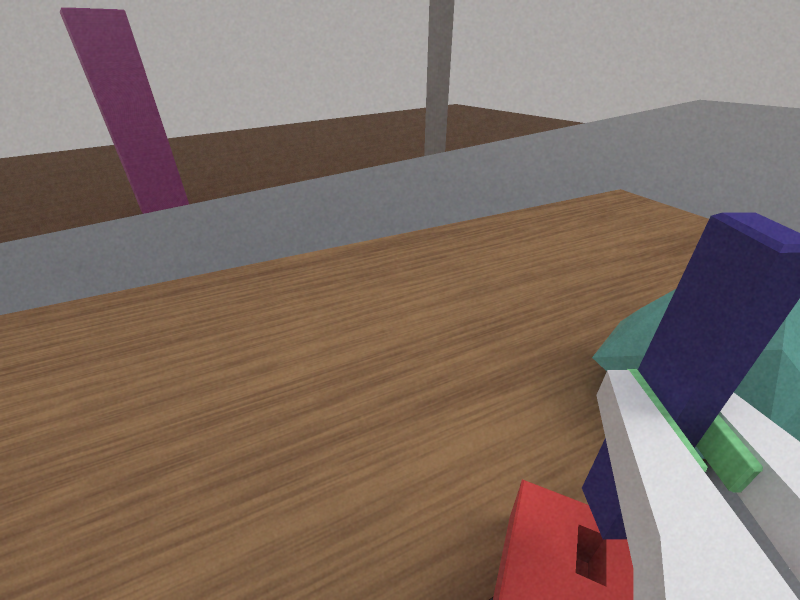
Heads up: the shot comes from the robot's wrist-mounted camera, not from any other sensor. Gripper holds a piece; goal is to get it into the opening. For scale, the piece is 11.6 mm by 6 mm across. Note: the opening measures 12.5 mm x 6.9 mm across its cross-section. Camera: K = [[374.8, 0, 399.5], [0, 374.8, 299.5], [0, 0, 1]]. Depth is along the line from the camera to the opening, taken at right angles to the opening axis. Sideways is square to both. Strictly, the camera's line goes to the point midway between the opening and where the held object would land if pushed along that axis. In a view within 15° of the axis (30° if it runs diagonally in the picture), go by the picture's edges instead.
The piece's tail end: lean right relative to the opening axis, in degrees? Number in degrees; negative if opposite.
-1
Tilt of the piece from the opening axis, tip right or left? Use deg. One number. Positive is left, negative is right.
-1
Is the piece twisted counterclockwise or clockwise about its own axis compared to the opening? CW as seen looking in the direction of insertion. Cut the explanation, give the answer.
Counterclockwise
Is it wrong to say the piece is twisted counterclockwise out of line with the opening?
No
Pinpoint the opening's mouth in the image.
(591, 553)
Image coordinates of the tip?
(603, 513)
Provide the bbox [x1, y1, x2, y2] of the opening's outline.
[575, 524, 606, 586]
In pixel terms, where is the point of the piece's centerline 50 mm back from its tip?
(696, 352)
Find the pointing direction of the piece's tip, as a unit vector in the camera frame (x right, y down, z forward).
[0.01, 0.83, 0.56]
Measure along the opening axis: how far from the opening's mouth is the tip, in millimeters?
17.6 mm
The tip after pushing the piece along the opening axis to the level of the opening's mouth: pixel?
(583, 547)
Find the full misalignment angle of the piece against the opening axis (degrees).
1°
